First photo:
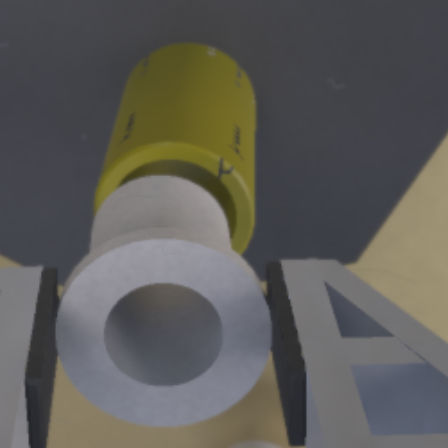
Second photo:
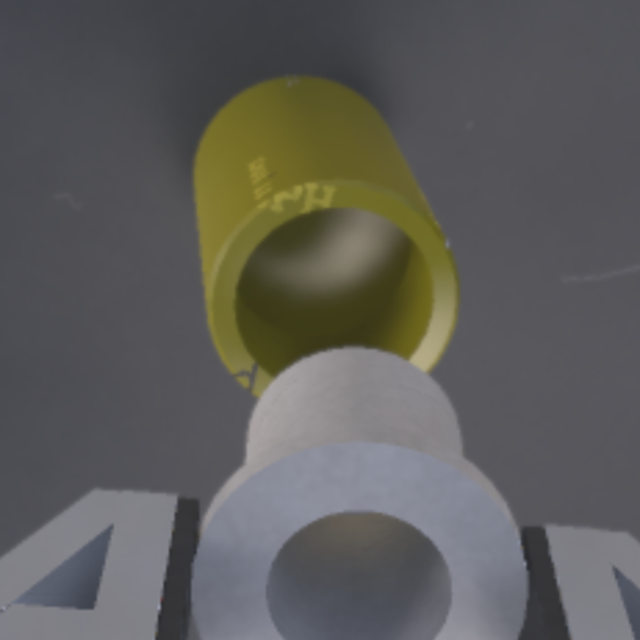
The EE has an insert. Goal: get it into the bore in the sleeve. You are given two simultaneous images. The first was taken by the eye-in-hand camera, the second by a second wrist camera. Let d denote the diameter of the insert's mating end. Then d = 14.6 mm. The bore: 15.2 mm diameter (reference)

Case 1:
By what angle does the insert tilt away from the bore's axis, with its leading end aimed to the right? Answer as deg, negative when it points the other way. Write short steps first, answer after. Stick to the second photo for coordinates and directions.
Leading end at (353, 444)
10 mm back along its center line: (356, 525)
If it were straight, that would be at (374, 520)
The difference has a component of 18.3 px to the left
At about 16.01 px/mm, that's 18.3 / 16.01 = 1.1 mm
Its tail end leans asin(1.1 / 10) = 6° that way, so its leading end points to the right
Answer: 6
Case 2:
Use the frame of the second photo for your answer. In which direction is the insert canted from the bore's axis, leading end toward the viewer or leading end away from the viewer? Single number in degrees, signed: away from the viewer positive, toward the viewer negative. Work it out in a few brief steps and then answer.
Leading end at (353, 444)
10 mm back along its center line: (356, 525)
If it were straight, that would be at (374, 520)
The difference has a component of 0.6 px away from the viewer
At about 14.28 px/mm, that's 0.6 / 14.28 = 0.0 mm
Its tail end leans asin(0.0 / 10) = 0° that way
Answer: 0
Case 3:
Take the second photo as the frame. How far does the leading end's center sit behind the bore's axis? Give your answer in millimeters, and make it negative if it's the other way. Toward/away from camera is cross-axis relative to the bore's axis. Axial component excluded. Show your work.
The second photo: leading end at (353, 444), bore at (334, 302)
The first photo: leading end at (160, 237), bore at (173, 215)
Let g be the gap along the axis, d the offset away from the second photo's camera, and s the offset to the right in the second photo
s ≈ -1.5 mm
In the second photo it looks 9.6 mm out along the axis: 0.4 g + 0.92 d + 0.01 s = 9.6
In the first photo it looks 2.4 mm out along the axis: 0.53 g - 0.75 d + 0.4 s = 2.4
Solving: g = 12.7 mm, d = 4.9 mm
Answer: 4.9
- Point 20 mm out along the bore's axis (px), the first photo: (158, 322)
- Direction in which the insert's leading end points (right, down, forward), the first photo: [0.01, -0.27, 0.96]
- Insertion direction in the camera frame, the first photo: [0.12, -0.31, 0.94]
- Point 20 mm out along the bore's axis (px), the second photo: (371, 425)
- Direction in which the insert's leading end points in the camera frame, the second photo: [0.01, -0.27, 0.96]
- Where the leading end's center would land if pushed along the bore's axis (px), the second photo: (332, 365)
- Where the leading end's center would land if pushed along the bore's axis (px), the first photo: (169, 177)
